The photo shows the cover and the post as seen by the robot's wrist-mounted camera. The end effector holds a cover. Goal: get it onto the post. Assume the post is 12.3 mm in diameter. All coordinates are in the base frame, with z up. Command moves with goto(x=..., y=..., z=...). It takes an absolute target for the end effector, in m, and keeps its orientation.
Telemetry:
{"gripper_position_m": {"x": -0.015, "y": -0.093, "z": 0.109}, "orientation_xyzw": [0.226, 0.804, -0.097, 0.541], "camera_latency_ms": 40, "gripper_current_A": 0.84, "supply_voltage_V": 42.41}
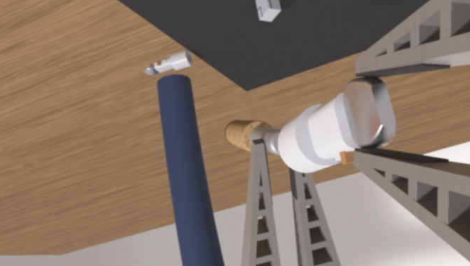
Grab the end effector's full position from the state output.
{"x": -0.015, "y": -0.093, "z": 0.109}

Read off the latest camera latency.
40 ms
